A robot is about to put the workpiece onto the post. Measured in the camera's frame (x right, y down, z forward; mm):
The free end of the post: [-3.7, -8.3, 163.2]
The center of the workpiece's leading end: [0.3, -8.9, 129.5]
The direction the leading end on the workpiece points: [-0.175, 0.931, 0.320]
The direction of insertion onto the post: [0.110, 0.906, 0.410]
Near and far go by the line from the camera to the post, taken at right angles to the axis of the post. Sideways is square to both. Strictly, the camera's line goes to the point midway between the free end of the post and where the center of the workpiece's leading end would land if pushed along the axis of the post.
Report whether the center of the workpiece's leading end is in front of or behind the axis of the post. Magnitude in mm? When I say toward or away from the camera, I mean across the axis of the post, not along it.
In front, 30.7 mm
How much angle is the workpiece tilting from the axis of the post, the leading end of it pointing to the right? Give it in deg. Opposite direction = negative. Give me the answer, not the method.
-17
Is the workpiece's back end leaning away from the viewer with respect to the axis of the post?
Yes
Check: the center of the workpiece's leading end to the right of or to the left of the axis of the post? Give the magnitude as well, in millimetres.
Right, 3.8 mm
